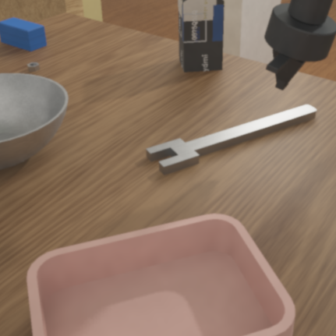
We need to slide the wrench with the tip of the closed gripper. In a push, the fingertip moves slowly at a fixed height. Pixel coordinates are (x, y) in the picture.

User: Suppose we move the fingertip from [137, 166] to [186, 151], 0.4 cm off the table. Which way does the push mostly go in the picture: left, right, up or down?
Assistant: right

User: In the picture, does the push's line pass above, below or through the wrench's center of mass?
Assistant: Through it

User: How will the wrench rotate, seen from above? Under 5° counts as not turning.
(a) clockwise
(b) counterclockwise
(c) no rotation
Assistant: c
